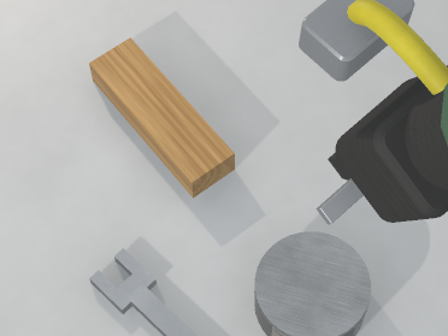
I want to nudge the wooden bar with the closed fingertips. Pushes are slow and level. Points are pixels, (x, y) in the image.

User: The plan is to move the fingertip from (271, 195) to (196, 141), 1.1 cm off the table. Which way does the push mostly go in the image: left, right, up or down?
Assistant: left

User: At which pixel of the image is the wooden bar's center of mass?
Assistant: (161, 115)

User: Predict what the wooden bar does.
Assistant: It slides along with almost no turn.
